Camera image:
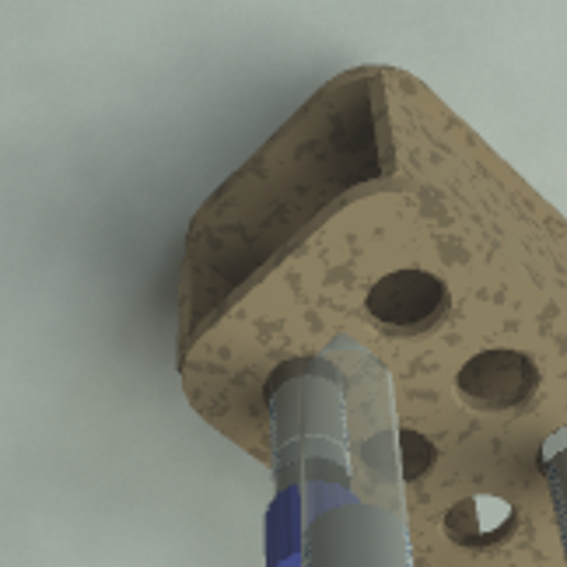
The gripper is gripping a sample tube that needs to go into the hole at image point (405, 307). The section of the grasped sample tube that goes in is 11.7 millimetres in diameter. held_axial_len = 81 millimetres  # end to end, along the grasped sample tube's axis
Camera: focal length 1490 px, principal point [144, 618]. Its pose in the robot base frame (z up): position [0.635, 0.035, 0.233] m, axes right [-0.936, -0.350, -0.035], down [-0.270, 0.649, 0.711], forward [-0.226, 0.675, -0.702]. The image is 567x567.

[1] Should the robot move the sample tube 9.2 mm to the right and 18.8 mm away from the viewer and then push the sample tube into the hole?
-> Not yet. Tilt the sample tube's tail end 2° away from the viewer, pivoting on its leading end. Then make that move, and guide it straight in.
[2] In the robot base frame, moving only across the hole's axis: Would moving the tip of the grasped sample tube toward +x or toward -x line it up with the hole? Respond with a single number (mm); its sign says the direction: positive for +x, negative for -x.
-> -17.9
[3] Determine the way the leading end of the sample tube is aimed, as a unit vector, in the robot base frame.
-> [-0.03, 0.02, -1.00]
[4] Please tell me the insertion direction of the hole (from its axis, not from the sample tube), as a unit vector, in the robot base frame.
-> [0.00, 0.00, -1.00]
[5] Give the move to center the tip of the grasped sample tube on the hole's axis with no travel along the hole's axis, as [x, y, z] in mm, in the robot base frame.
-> [-17.9, 10.8, 0.0]
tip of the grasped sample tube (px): [342, 342]
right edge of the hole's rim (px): [446, 300]
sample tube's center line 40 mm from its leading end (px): [355, 546]
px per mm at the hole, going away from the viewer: 5.6
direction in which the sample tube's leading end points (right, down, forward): [0.06, -0.69, 0.72]
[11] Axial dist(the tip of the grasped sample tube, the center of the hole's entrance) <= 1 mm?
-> no
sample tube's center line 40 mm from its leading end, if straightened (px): [363, 555]
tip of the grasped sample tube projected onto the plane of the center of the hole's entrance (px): [328, 208]
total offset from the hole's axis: 20.9 mm
